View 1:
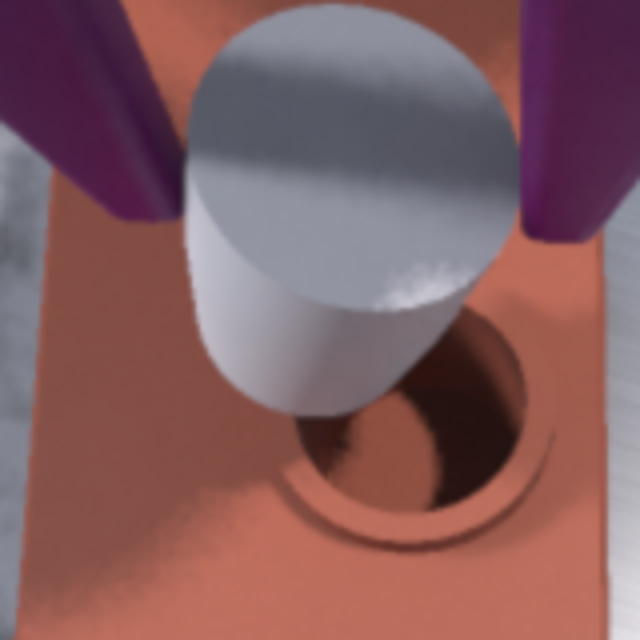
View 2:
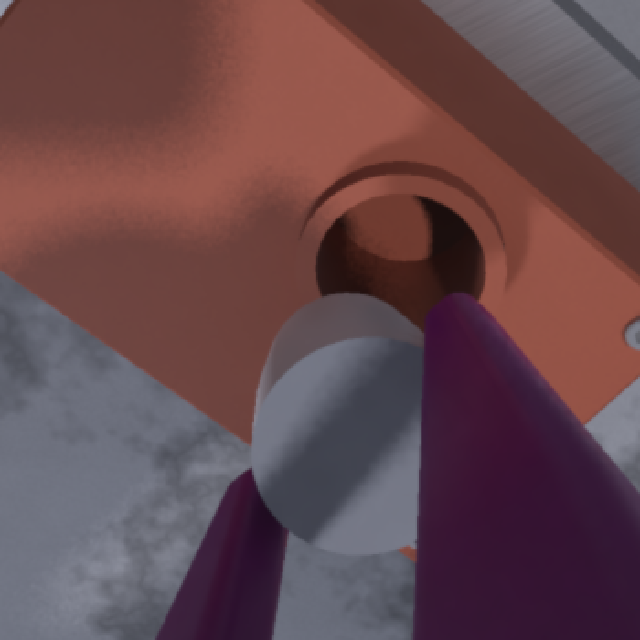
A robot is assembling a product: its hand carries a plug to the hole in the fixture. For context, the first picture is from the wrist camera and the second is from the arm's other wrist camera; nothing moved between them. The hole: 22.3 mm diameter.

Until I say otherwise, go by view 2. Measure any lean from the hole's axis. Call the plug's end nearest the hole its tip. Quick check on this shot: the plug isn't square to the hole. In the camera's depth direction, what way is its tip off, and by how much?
Away from the camera, 14°
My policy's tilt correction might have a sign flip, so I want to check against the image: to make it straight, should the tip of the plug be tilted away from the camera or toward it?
The tip should be tilted toward the camera.
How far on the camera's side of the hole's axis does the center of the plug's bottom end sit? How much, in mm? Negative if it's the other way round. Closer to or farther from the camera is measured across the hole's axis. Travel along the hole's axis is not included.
-5.0
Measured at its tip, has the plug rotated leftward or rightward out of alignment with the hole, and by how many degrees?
Leftward, 8°
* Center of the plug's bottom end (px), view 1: (308, 313)
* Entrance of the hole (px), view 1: (410, 401)
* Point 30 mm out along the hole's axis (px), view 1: (381, 259)
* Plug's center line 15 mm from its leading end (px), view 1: (336, 227)
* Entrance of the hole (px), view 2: (400, 271)
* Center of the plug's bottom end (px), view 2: (345, 367)
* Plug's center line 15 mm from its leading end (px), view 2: (357, 411)
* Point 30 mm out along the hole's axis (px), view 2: (393, 398)
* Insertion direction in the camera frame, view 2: [0.00, -0.41, 0.91]
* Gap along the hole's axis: 16.5 mm
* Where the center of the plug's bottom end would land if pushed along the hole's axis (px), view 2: (354, 301)
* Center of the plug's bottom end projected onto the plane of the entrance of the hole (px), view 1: (333, 385)
